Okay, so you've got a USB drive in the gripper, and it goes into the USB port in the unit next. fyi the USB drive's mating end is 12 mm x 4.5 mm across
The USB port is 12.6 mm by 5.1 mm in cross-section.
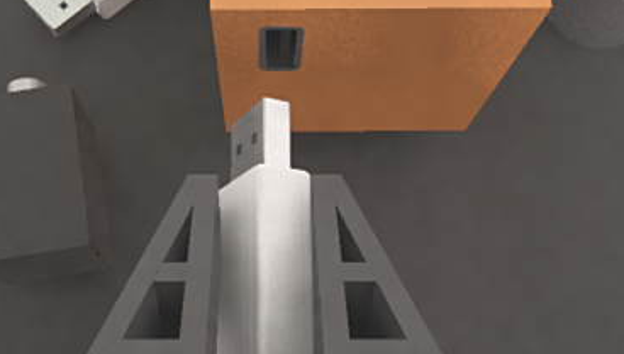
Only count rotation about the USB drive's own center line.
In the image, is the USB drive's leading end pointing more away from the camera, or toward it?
away
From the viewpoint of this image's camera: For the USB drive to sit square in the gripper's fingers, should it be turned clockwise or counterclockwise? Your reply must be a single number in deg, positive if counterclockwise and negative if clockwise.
28
